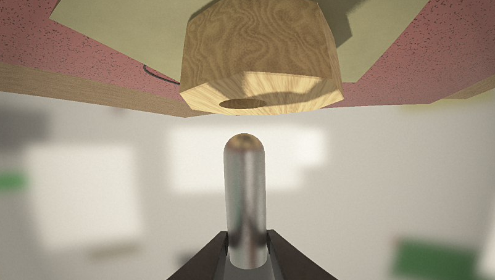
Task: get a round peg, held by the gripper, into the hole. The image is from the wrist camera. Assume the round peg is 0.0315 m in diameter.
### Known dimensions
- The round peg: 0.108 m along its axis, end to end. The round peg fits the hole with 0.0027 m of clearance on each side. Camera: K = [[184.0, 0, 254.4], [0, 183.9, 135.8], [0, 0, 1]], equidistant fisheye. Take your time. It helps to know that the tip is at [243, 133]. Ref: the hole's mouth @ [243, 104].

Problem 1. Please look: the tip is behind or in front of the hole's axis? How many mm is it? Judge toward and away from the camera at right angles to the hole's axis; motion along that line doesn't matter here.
Hard to tell from this view: probably between 5.0 mm in front and 11.0 mm behind. I'd look again from closer, or from another side.

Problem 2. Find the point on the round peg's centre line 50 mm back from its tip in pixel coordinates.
[245, 198]

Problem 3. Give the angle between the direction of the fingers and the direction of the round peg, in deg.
90°

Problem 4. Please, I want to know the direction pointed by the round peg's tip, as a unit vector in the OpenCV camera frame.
[-0.03, -1.00, 0.05]

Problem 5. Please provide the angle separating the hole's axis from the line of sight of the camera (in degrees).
77°

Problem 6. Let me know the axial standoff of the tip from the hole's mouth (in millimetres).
22.2 mm

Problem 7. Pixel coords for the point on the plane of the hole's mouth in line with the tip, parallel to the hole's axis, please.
[242, 104]

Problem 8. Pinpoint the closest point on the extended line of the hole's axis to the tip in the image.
[243, 133]
